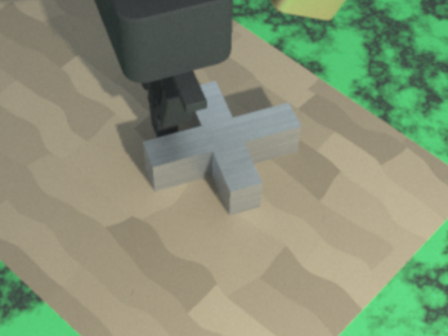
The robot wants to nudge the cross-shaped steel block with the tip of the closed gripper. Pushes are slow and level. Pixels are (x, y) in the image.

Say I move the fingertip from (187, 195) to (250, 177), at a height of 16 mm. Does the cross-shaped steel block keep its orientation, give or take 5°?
No
